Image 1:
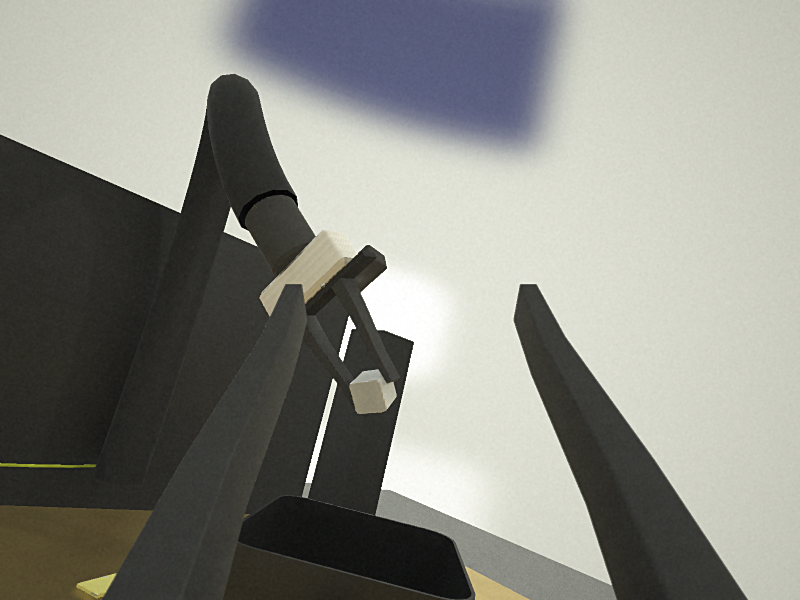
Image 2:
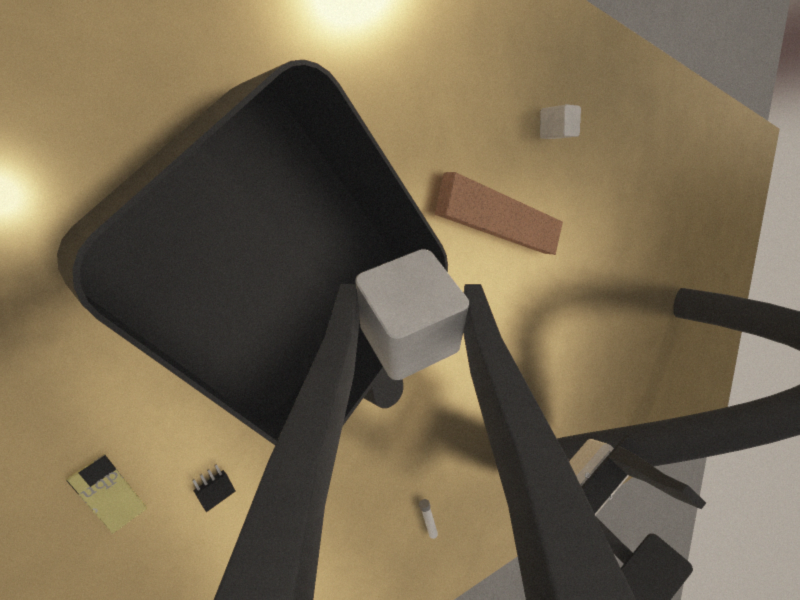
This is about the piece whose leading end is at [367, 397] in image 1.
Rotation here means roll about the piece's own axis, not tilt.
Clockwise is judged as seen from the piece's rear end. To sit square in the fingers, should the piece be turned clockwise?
Yes
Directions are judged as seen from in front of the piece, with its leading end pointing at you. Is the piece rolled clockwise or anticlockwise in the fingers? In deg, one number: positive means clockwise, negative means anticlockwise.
28
